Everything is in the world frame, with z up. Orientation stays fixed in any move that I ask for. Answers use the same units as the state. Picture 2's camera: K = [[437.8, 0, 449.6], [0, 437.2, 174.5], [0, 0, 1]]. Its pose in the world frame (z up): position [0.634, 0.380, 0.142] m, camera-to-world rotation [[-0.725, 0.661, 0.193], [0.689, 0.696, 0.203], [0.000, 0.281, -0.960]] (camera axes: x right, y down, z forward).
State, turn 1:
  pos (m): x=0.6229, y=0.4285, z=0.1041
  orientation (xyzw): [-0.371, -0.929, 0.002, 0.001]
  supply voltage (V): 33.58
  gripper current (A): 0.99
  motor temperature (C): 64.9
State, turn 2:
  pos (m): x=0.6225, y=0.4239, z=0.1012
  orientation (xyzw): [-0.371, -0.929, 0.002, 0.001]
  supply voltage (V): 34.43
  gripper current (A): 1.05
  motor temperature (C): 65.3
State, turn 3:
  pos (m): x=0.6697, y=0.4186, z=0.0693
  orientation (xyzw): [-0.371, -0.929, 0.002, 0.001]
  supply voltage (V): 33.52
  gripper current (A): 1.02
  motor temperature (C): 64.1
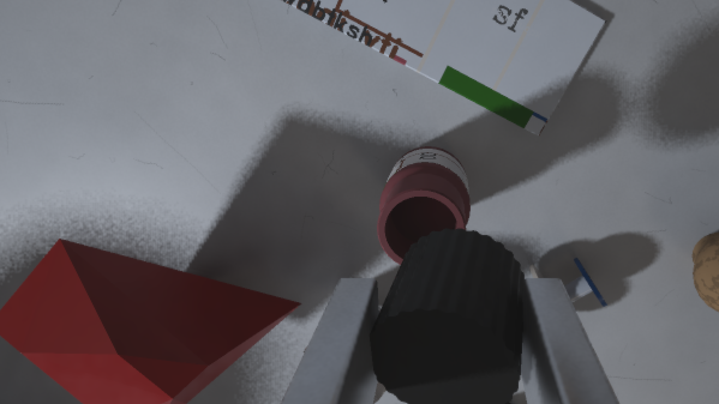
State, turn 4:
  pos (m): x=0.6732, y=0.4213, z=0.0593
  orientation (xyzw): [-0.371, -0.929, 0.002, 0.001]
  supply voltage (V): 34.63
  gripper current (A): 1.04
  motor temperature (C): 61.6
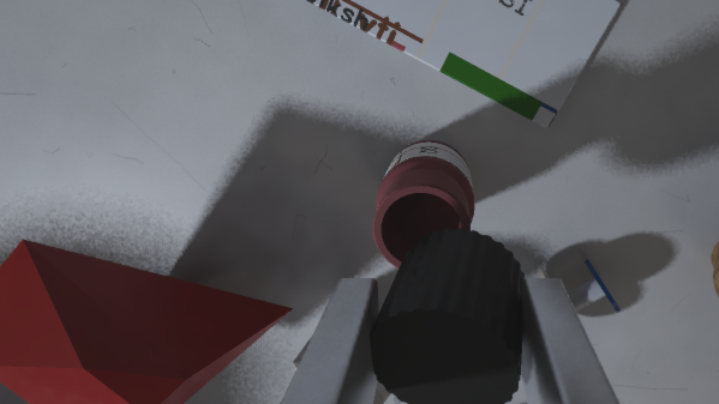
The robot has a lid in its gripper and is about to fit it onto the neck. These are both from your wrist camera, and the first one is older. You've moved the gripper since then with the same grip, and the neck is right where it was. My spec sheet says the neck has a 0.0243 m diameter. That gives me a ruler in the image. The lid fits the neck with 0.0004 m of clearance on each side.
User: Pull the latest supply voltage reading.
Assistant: 34.63 V
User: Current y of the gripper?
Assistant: 0.4213
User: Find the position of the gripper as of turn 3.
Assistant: x=0.6697, y=0.4186, z=0.0693
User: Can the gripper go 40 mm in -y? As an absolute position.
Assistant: x=0.6732, y=0.3813, z=0.0593
